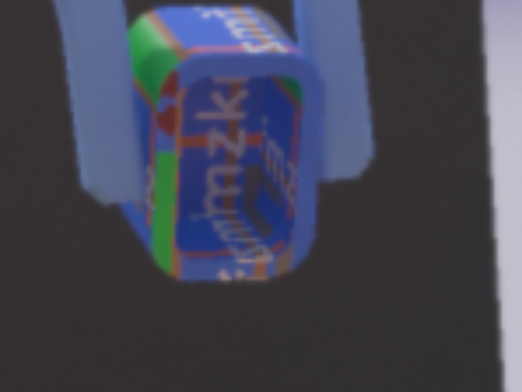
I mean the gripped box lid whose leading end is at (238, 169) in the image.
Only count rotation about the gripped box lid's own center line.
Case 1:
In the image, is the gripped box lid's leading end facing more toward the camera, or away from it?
toward
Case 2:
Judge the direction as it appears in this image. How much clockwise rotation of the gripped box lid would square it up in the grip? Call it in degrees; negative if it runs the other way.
-5
